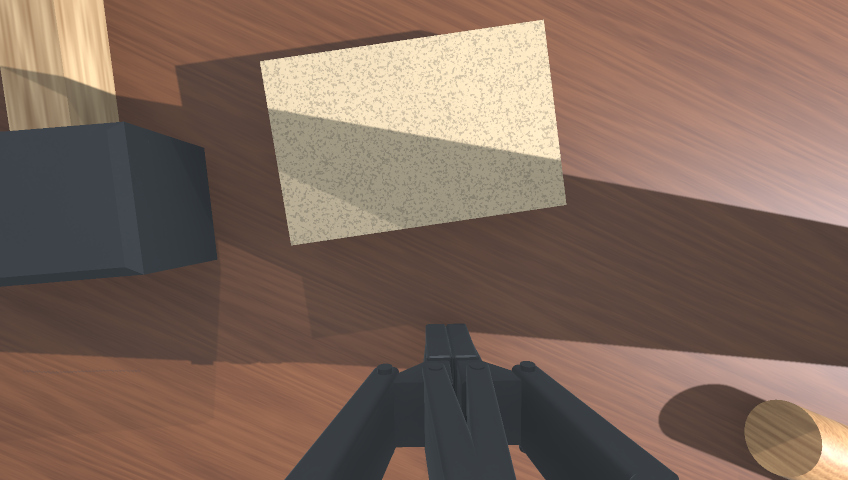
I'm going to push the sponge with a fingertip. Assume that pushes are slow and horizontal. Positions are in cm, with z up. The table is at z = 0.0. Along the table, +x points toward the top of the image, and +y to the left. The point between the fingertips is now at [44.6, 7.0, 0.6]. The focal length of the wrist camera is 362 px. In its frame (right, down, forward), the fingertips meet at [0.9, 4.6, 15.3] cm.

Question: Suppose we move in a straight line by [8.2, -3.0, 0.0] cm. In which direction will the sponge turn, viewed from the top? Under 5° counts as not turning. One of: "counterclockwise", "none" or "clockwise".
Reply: counterclockwise
